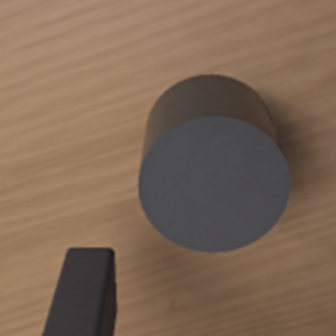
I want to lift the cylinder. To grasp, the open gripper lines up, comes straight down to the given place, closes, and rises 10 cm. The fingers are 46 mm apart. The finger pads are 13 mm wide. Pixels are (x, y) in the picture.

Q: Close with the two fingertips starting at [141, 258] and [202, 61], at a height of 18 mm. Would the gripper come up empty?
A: No.
